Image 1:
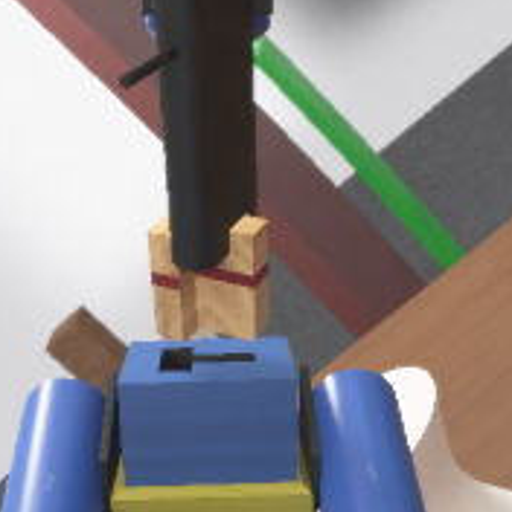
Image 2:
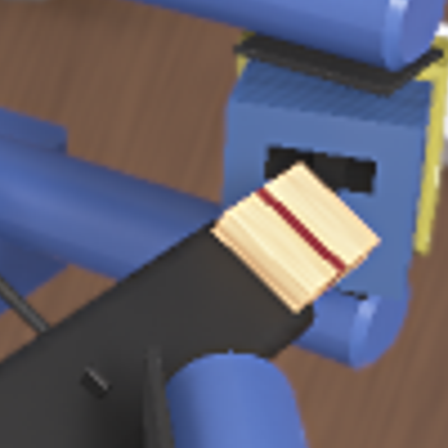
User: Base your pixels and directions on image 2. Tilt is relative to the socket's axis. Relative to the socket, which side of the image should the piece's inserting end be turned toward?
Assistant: Left
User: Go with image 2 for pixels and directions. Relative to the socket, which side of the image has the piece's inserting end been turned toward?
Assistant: Right
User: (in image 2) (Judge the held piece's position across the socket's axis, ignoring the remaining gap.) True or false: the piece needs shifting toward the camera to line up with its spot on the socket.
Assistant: True
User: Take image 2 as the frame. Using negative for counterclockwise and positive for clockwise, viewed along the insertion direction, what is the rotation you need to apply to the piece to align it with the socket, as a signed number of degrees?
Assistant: -28°
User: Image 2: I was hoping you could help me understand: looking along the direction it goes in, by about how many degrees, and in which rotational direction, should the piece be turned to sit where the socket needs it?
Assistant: 28° counterclockwise
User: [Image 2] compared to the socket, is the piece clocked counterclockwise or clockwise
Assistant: clockwise
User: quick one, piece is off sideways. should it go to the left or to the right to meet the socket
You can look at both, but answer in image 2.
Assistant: to the left
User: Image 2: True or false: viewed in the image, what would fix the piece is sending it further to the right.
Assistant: False
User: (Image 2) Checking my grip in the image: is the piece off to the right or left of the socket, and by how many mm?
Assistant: Right, 0.9 mm
